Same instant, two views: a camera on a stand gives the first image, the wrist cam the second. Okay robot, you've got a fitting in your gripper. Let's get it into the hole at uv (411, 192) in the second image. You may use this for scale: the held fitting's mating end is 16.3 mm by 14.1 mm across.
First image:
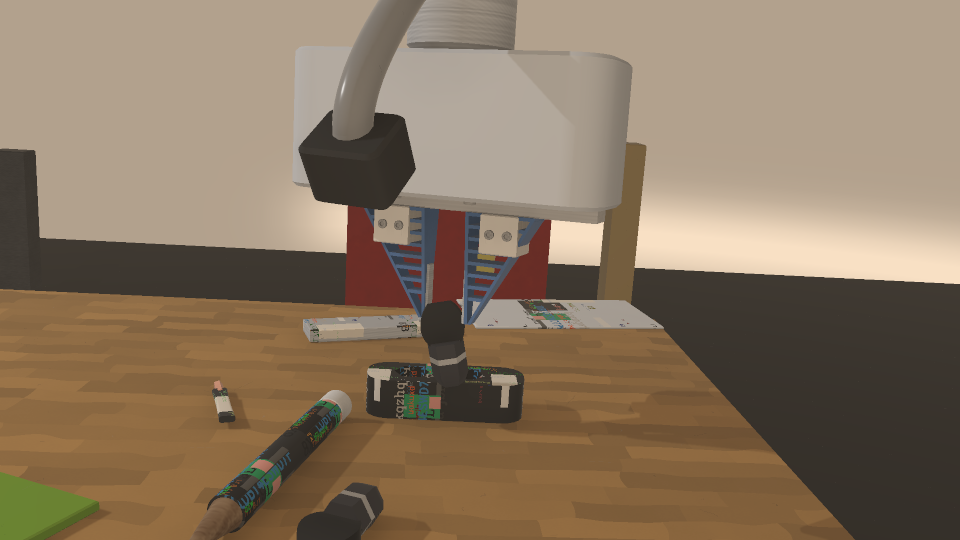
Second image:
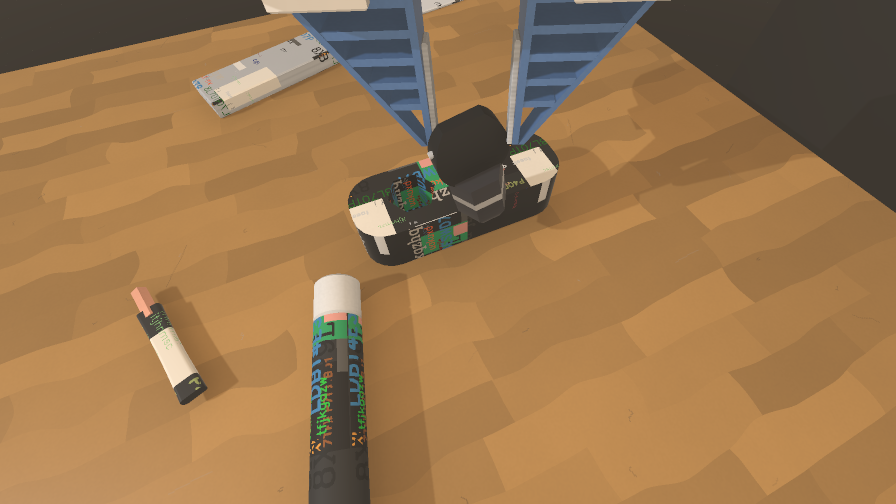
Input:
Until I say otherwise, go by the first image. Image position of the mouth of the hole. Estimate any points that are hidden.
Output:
(412, 371)
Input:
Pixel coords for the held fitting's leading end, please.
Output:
(452, 382)
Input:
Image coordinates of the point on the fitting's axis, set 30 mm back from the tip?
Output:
(441, 320)
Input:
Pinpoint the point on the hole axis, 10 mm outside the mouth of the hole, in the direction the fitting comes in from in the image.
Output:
(413, 351)
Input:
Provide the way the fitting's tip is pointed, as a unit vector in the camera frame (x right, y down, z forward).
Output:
[0.15, 0.96, 0.24]
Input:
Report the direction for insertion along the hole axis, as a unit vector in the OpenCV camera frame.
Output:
[-0.06, 0.98, 0.21]
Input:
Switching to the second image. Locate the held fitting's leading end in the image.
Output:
(484, 207)
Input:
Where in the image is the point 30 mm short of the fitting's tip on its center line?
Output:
(467, 143)
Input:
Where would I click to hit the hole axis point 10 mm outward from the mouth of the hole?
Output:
(407, 171)
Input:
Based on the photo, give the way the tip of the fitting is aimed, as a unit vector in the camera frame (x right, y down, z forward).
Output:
[0.20, 0.43, 0.88]
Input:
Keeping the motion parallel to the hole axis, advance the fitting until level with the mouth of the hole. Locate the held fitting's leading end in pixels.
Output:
(484, 209)
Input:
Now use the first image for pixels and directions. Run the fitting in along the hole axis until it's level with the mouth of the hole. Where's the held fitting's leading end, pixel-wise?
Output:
(452, 385)
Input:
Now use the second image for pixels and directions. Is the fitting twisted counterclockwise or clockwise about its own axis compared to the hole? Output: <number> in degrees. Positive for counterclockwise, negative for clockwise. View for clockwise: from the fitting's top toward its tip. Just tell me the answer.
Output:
-0.5
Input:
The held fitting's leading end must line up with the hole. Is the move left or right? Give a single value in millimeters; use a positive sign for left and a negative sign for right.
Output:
23.3
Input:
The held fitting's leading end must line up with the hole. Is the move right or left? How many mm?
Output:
left, 23.3 mm
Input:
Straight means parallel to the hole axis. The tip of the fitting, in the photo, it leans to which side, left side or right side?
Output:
right
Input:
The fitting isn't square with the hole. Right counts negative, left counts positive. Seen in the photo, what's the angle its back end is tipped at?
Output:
10.8°
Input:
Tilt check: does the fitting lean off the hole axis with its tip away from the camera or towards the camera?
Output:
away
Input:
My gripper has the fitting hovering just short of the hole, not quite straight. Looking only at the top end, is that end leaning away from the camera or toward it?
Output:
Toward the camera.
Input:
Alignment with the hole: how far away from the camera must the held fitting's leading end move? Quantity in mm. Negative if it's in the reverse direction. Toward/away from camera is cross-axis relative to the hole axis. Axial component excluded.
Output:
9.7
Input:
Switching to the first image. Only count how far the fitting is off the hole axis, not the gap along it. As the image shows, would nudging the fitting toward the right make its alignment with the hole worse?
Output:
Yes
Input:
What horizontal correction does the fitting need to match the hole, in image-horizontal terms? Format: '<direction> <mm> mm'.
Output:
left 18.8 mm
